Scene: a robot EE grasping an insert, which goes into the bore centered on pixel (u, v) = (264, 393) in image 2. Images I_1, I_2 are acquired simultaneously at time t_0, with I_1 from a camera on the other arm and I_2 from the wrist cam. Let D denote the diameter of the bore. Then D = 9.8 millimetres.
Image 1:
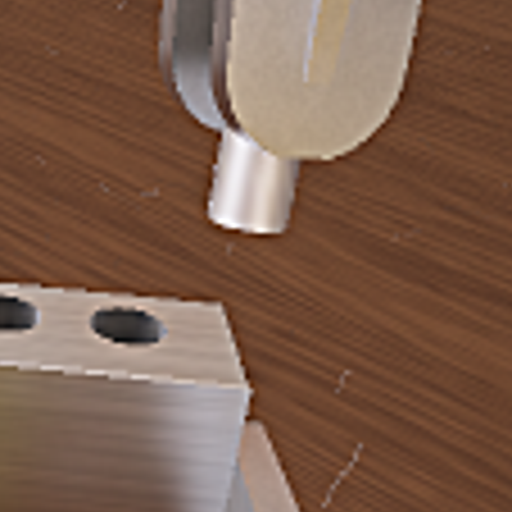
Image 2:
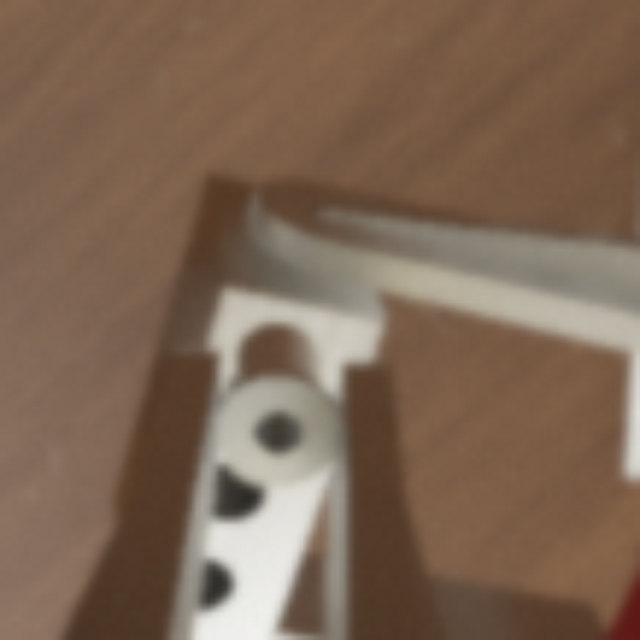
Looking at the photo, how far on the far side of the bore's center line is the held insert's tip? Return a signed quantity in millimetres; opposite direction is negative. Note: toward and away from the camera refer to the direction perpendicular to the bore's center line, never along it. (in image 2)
-13

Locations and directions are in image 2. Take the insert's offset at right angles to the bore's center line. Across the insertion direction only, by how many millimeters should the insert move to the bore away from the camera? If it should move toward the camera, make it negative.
+13 mm

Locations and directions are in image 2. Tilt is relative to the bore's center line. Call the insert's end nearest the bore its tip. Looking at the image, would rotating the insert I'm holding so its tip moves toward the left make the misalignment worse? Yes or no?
No

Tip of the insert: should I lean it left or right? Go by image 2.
Left.

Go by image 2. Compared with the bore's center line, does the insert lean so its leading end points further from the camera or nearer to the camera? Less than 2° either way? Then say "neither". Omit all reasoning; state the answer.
Further

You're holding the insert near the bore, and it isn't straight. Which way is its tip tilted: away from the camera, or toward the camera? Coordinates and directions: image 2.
away

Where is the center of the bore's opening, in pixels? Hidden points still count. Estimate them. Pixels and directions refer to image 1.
(127,325)

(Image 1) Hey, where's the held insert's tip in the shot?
(246,220)

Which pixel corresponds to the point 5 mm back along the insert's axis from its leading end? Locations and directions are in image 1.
(254,180)

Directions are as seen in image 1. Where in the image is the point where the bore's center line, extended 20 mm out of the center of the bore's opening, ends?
(150,174)

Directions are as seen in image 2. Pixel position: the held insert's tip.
(277,359)

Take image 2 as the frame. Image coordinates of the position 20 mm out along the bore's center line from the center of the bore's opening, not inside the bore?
(281,488)

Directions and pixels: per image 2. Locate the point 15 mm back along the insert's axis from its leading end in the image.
(278,427)

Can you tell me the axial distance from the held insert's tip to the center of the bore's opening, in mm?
14 mm

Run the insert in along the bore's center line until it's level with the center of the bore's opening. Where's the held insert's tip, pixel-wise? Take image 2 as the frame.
(265,301)

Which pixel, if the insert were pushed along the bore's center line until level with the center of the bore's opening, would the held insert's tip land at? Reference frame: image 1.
(226,322)

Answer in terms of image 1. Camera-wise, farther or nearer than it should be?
Farther
